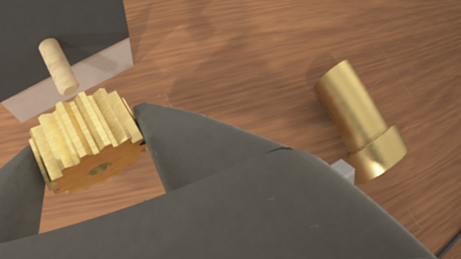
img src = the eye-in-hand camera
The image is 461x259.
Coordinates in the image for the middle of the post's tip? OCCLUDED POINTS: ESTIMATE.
[70, 90]
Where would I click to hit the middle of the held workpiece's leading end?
[77, 122]
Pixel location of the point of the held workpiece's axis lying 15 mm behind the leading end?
[92, 152]
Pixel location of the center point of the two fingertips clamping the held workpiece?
[89, 136]
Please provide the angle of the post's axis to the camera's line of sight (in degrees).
60
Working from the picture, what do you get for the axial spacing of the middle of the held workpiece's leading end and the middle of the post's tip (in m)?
0.0155
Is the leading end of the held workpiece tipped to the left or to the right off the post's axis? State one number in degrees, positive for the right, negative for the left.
-1
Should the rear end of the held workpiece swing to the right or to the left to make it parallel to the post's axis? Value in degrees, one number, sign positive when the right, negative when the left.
-1
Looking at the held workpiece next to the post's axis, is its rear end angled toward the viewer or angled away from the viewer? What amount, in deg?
1 degree toward
